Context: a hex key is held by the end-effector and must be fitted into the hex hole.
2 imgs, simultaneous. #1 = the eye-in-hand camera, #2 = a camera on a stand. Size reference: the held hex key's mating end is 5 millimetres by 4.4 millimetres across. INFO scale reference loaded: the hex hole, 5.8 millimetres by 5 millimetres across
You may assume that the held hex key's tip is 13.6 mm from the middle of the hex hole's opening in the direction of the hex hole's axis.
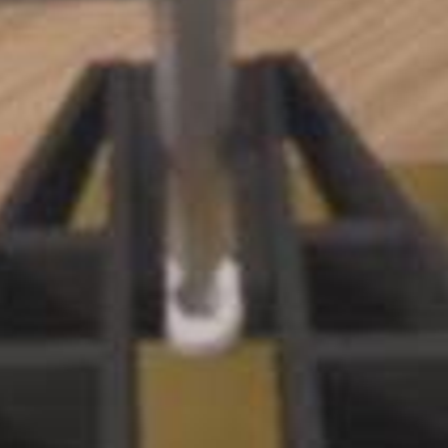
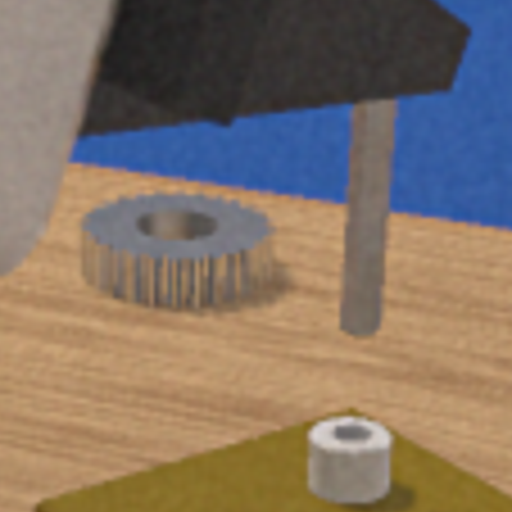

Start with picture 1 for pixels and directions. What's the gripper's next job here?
It's lined up and straight, so guide it straight in.
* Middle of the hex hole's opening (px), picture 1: (198, 295)
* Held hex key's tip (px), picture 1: (198, 261)
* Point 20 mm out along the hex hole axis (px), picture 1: (196, 249)
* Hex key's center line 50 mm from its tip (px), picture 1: (195, 87)
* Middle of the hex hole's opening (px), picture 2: (351, 433)
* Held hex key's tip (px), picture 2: (360, 330)
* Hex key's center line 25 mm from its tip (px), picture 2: (372, 128)
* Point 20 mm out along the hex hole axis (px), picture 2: (360, 280)
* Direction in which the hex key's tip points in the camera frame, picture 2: [-0.02, 0.89, 0.46]
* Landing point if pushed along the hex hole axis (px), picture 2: (353, 433)
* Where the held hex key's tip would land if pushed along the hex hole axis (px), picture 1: (199, 291)
